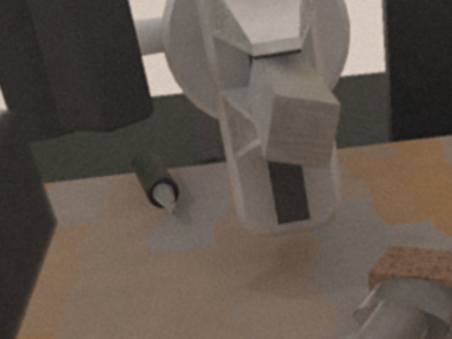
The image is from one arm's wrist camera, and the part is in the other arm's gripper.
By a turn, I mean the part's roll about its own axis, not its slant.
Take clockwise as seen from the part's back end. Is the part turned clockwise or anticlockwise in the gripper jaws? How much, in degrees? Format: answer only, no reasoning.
18° anticlockwise
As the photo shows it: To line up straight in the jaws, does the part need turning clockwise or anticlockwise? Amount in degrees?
18° anticlockwise
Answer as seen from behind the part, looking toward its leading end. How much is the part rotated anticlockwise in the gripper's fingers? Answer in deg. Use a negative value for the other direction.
18
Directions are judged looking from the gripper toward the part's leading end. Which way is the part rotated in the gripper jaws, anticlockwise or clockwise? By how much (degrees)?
18° anticlockwise
